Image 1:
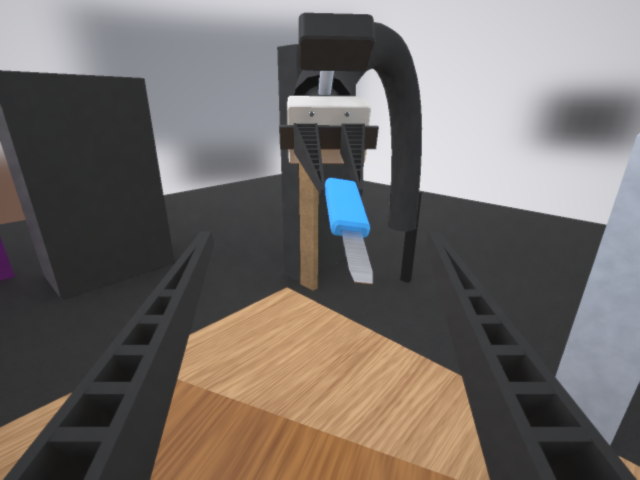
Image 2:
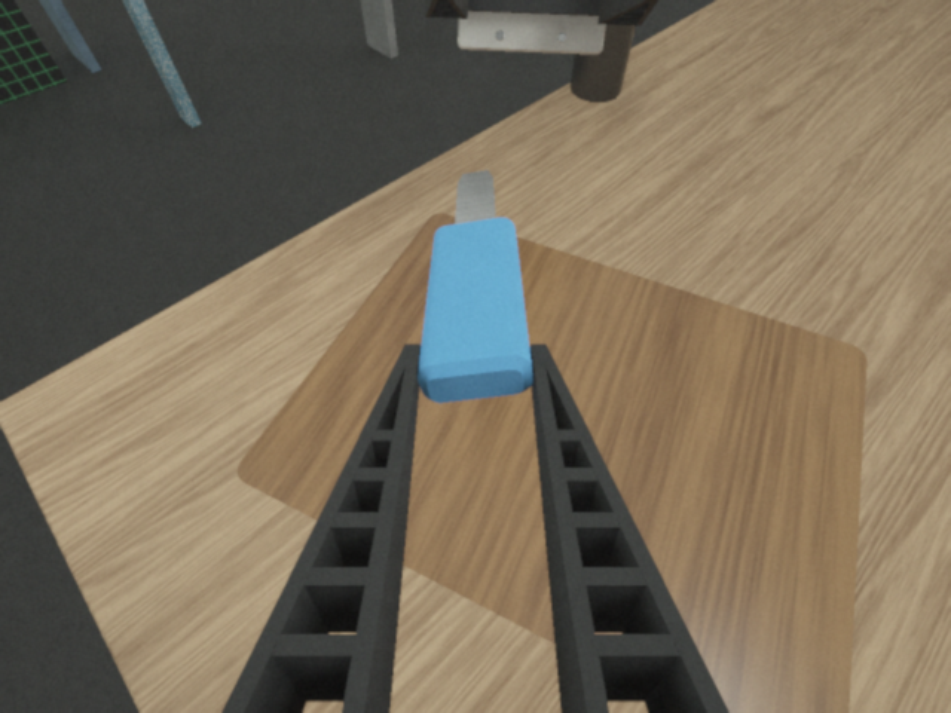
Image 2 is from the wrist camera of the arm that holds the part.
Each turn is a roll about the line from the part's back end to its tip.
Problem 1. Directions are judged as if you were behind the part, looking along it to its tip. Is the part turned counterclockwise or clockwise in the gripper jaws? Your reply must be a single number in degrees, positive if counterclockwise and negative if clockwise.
9
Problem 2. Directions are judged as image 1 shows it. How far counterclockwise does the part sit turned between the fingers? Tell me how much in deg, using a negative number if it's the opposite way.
-9
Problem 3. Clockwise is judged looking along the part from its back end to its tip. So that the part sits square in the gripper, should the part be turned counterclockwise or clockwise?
clockwise
